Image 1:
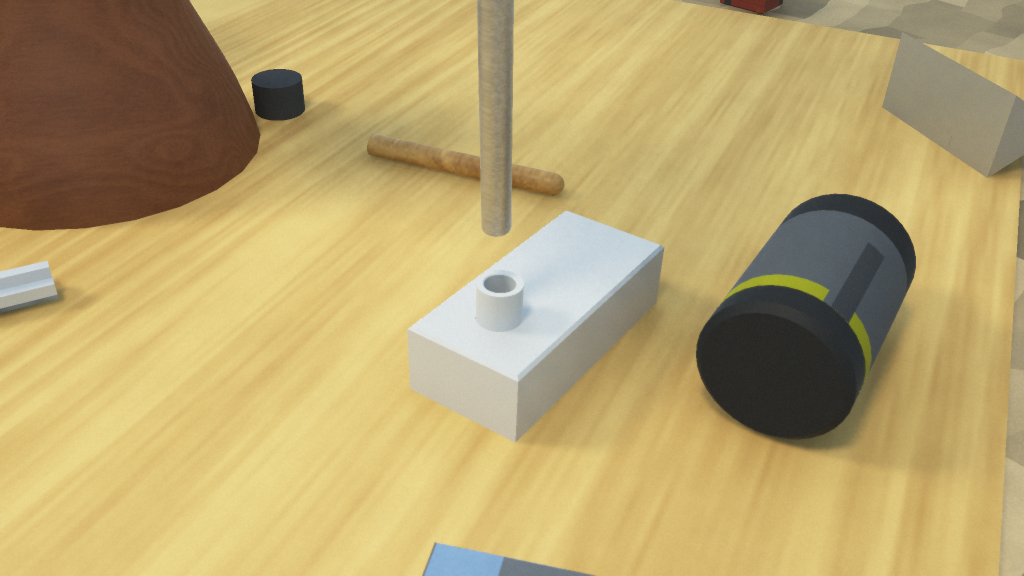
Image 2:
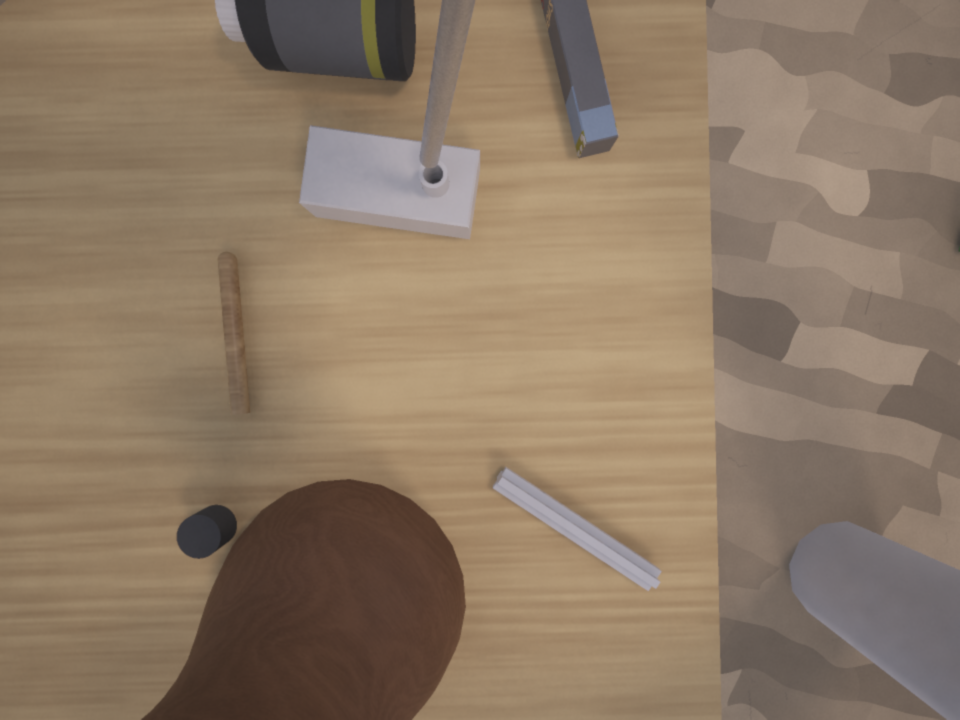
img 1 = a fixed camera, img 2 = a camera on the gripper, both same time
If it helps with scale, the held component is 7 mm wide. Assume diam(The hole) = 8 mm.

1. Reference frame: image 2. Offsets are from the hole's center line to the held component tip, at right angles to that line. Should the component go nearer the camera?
No
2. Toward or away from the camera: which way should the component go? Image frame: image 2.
Away from the camera
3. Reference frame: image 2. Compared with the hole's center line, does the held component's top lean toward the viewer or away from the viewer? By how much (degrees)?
2° away
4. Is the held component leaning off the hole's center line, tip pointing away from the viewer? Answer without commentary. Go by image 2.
no
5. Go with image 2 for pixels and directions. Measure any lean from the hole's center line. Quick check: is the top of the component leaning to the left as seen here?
No.
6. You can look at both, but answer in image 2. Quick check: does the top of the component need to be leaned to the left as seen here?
Yes.
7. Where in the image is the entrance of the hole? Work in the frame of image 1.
[500, 283]
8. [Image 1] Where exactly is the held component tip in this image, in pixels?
[496, 226]
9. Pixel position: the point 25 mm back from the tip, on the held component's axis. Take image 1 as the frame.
[496, 142]
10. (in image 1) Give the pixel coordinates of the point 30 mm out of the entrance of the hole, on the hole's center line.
[503, 173]
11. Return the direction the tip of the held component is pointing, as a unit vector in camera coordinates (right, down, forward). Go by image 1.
[-0.01, 0.67, 0.74]
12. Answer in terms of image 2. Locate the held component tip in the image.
[429, 158]
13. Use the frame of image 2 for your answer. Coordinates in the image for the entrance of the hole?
[433, 173]
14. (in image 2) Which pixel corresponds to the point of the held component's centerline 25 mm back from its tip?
[436, 116]
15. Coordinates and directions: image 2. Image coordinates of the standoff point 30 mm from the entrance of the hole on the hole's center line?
[423, 136]
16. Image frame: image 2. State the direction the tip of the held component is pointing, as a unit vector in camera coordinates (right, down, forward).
[-0.21, 0.07, 0.98]
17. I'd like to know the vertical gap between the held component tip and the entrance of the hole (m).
0.0159
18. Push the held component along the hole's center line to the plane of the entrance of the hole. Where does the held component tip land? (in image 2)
[433, 176]
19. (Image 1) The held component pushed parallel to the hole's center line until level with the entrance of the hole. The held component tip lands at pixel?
[495, 282]
